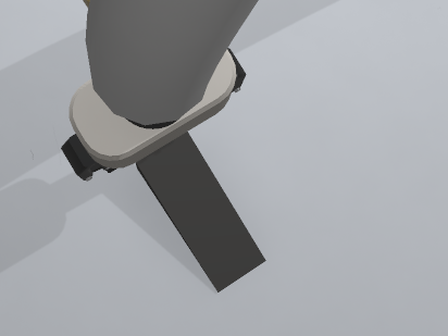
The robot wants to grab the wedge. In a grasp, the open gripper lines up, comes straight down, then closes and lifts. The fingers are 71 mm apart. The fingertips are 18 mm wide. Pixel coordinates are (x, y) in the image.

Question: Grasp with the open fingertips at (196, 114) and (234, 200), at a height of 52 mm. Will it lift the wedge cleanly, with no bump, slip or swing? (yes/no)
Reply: no
